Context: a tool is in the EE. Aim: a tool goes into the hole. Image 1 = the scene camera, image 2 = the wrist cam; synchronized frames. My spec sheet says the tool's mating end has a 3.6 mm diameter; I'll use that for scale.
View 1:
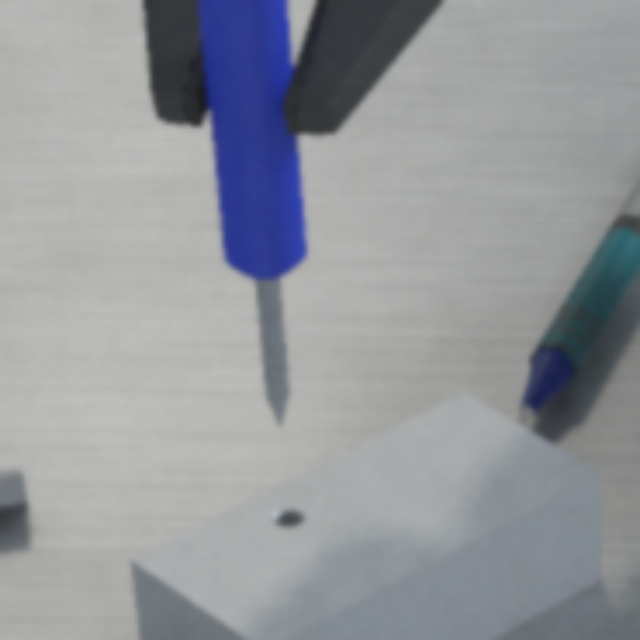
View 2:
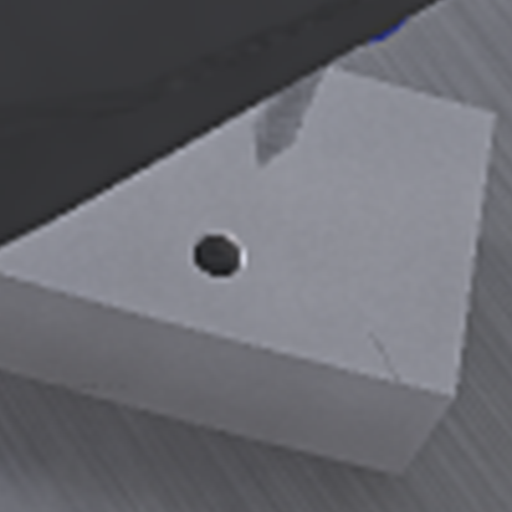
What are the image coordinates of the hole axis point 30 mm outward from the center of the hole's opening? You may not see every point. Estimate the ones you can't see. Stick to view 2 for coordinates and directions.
(290, 79)
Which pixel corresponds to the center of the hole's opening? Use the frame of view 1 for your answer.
(288, 518)
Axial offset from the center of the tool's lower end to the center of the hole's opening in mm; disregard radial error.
16.2 mm
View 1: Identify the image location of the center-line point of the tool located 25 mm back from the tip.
(267, 271)
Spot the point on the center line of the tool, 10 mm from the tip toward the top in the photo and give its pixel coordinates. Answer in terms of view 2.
(286, 102)
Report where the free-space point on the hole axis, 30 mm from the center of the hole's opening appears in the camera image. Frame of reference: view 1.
(274, 339)
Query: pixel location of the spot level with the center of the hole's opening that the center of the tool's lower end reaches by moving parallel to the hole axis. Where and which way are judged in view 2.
(224, 251)
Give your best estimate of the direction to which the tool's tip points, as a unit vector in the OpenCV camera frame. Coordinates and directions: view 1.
[0.01, 0.79, 0.62]
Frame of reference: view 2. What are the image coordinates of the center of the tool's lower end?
(260, 163)
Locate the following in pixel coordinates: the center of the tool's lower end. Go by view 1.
(280, 426)
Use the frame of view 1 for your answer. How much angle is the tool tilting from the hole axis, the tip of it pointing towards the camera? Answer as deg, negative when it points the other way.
0.1
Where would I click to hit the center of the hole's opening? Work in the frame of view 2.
(218, 254)
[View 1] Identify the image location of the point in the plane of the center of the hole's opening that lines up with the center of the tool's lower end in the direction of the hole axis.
(288, 520)
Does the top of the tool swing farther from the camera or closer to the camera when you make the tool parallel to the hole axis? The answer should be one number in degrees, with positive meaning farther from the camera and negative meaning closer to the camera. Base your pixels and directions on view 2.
0.2
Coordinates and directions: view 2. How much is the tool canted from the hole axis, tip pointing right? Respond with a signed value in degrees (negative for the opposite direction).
-0.2
